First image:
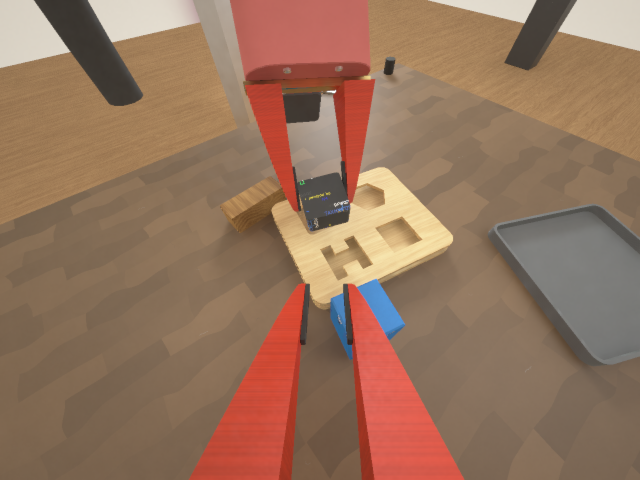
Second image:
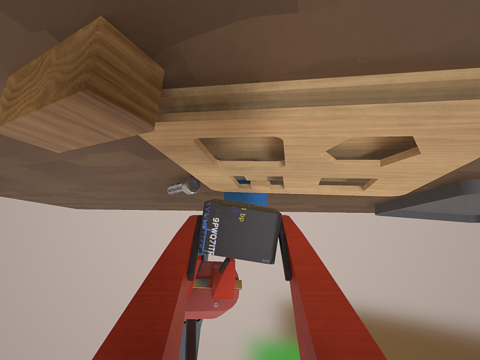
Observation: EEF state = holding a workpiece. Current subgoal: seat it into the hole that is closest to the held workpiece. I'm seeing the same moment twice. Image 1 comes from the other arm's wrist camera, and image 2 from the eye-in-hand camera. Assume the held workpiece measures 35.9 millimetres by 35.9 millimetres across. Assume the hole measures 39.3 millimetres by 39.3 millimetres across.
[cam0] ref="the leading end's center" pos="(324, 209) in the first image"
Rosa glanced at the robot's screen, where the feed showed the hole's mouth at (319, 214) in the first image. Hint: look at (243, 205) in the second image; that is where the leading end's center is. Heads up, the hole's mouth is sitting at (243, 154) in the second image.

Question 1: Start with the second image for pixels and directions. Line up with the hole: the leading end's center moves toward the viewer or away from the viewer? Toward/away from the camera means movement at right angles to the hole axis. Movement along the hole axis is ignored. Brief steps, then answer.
The second image: leading end at (243, 205), hole at (243, 154)
The first image: leading end at (324, 209), hole at (319, 214)
Let g be the gap along the axis, d the offset away from the second image's camera, and s the offset to the right in the second image
s ≈ 1.8 mm
In the second image it looks 26.1 mm out along the axis: 0.94 g + 0.35 d = 26.1
In the first image it looks 4.6 mm out along the axis: 0.66 g - 0.74 d + 0.14 s = 4.6
Solving: g = 22.5 mm, d = 14.2 mm
Answer: toward
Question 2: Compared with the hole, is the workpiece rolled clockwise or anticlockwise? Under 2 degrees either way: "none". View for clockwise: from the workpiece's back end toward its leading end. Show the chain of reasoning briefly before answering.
Across its leading end, its midline runs from (209, 200) to (277, 210)
Matched to the hole, that would run from (211, 199) to (278, 211)
So it's rolled about 11° clockwise
Answer: clockwise
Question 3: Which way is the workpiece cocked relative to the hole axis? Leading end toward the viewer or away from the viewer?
toward
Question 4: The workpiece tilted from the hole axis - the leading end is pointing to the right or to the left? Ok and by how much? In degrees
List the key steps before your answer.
Leading end at (243, 205)
20 mm back along its center line: (237, 243)
If it were straight, that would be at (240, 245)
The difference has a component of 3.0 px to the left
At about 1.97 px/mm, that's 3.0 / 1.97 = 1.5 mm
Its back end leans asin(1.5 / 20) = 4° that way, so its leading end points to the right
Answer: right, 4 degrees
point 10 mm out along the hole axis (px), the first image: (319, 207)
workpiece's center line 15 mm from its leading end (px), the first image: (323, 200)
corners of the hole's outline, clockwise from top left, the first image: (294, 208), (328, 195), (346, 221), (309, 236)
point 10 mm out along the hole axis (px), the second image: (242, 174)
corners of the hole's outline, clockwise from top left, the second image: (190, 138), (282, 136), (285, 167), (216, 167)
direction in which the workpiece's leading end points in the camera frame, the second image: [0.15, -0.99, 0.02]
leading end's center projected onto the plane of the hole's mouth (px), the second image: (246, 164)
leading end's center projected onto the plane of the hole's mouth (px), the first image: (325, 225)
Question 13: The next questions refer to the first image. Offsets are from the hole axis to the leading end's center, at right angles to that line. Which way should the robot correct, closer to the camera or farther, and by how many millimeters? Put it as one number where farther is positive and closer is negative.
+13.6 mm
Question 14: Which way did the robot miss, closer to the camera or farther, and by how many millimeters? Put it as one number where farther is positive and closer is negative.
-13.6 mm
